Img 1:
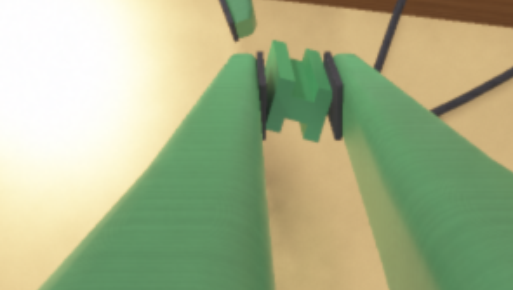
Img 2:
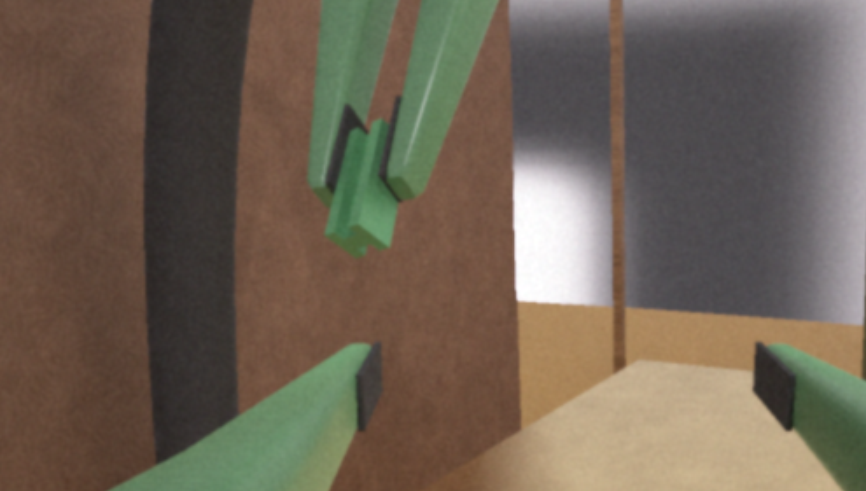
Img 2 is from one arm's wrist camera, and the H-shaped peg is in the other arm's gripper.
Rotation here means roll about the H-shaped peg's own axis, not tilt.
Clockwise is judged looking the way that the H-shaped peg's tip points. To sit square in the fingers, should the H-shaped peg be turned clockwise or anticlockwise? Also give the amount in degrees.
15° anticlockwise
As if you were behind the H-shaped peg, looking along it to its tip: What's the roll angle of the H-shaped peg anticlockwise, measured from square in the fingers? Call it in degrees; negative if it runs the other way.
-15
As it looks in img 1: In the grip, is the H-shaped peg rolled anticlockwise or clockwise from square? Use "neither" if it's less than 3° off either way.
Clockwise
